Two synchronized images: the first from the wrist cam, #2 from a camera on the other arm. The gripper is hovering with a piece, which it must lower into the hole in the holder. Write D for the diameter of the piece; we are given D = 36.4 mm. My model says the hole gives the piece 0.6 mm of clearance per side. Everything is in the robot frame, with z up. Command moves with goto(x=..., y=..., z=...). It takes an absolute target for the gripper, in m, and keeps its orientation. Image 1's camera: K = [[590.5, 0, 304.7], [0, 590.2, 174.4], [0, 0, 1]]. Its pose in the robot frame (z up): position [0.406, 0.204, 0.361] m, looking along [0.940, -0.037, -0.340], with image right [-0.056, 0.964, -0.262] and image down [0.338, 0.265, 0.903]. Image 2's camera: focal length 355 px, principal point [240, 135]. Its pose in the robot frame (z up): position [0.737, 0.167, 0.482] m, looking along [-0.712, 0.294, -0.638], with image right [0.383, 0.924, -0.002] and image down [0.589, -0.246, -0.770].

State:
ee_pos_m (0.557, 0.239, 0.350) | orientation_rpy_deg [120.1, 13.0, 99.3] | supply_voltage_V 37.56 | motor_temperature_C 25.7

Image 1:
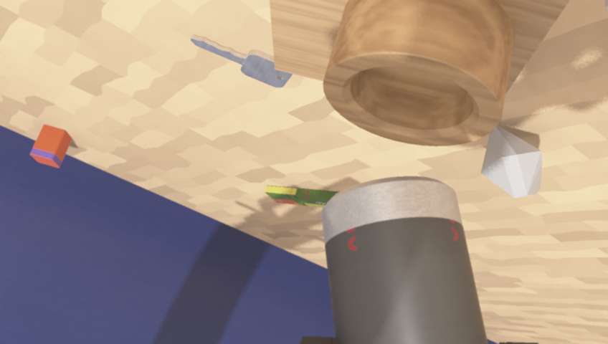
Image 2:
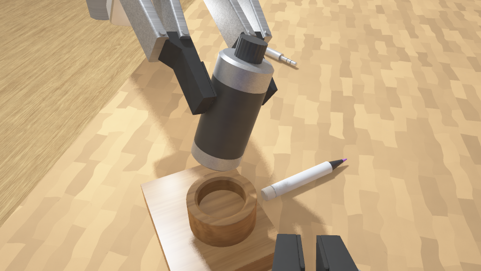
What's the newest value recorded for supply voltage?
37.56 V

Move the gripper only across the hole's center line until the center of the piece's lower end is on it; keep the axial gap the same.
goto(x=0.565, y=0.240, z=0.350)

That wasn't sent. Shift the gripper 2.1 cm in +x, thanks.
goto(x=0.578, y=0.239, z=0.350)
